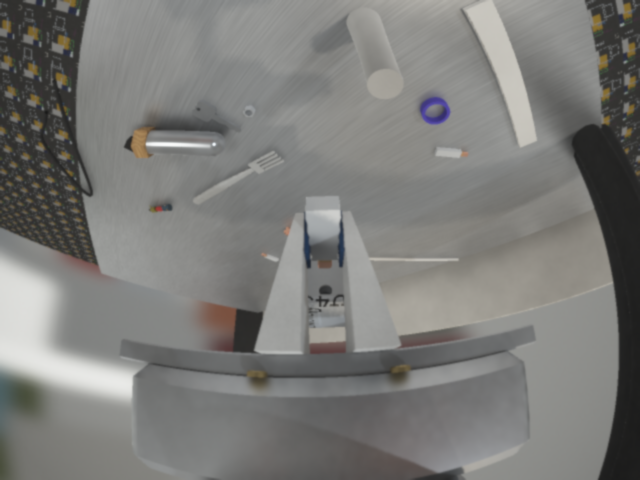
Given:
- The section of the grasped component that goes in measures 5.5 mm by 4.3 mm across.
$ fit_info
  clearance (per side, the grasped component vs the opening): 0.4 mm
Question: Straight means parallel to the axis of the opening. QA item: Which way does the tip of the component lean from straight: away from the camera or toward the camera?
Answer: The tip leans 4° away from the camera.

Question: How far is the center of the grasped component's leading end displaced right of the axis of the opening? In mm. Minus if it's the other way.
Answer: 0.0

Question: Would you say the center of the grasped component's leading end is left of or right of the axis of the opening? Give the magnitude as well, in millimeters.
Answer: 0.0 mm

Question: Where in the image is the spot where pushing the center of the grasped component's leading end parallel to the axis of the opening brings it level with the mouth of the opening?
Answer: [325, 290]

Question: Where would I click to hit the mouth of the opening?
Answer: [325, 290]

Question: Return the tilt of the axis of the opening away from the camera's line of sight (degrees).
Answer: 23

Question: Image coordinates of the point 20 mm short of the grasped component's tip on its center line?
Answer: [323, 239]
